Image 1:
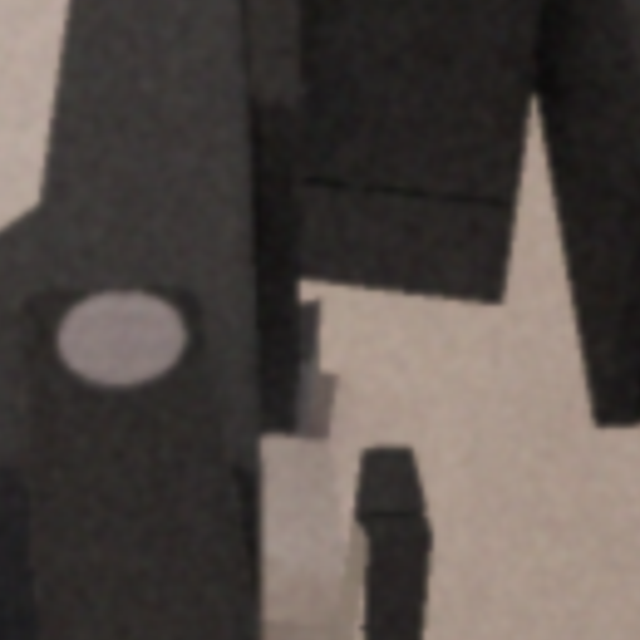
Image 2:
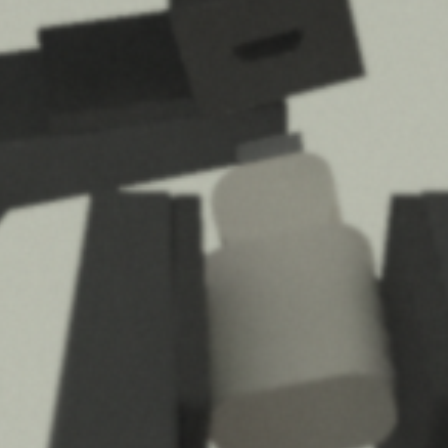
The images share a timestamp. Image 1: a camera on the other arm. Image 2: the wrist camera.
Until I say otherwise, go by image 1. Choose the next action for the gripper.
Turn the gripped component 2° counterclockwise, as seen from its back end. Move the gripped component 5.6 mm right and 1.2 mm farther from the camera. Then slide it straight in.
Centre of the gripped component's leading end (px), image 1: (305, 328)
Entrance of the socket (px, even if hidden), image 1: (407, 203)
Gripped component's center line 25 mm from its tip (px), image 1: (292, 623)
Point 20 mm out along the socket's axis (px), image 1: (388, 460)
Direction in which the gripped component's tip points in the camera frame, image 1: [0.01, -0.82, -0.58]
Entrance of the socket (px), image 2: (269, 47)
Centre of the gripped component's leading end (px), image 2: (270, 143)
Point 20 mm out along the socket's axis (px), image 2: (282, 153)
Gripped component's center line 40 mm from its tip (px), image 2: (301, 412)
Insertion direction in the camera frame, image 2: [-0.01, -0.68, 0.73]
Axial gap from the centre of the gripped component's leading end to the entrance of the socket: 8.8 mm
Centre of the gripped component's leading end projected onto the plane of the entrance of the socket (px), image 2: (265, 98)
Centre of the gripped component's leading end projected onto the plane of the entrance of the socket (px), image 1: (310, 209)
